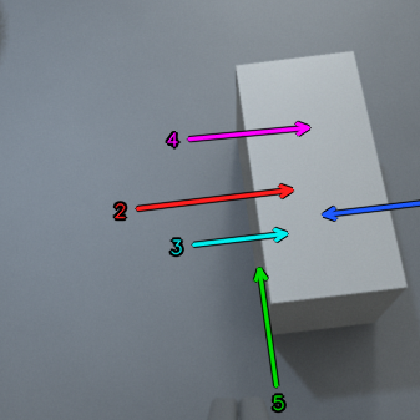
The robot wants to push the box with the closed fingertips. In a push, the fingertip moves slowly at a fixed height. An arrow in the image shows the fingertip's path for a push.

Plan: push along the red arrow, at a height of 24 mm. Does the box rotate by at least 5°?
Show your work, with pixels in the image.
The push goes from (137, 208) to (291, 190).
In the image, it goes mostly right.
The center of mass is at (307, 198). Projected to the push's height, it's at (309, 189).
The push's line passes through the center of mass.
Pushing right, through the center of mass, slides it with almost no turn.
Answer: No
